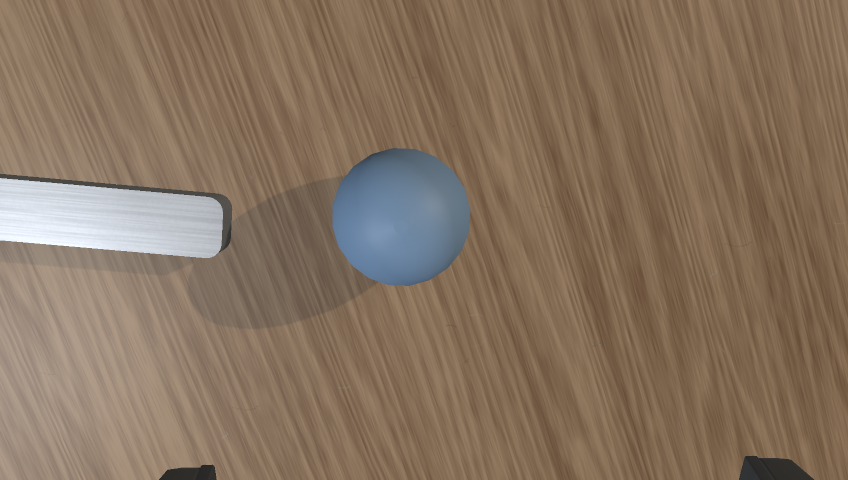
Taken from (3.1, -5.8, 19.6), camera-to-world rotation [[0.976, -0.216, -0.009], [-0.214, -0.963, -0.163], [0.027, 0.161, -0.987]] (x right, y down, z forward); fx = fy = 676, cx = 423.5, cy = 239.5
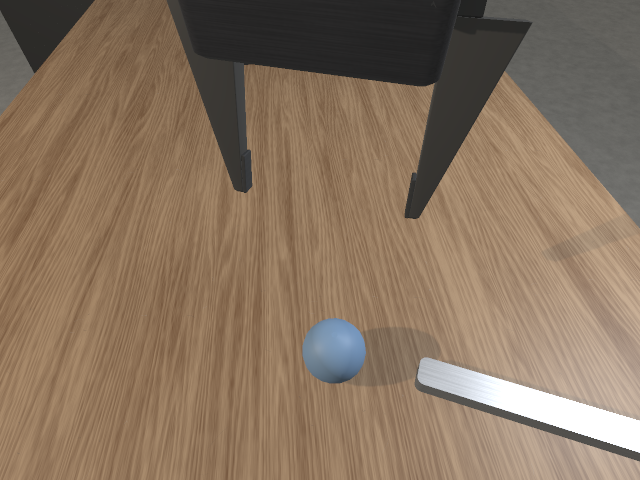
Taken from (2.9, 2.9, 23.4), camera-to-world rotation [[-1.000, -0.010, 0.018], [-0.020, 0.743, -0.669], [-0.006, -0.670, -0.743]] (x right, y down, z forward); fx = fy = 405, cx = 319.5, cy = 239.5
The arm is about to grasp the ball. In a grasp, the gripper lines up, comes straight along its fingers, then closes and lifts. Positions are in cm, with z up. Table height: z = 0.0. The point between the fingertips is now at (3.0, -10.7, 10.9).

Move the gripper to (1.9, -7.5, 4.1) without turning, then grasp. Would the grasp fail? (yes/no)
yes

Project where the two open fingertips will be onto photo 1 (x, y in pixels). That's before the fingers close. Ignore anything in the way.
(213, 213) and (527, 211)

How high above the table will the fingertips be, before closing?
4.1 cm
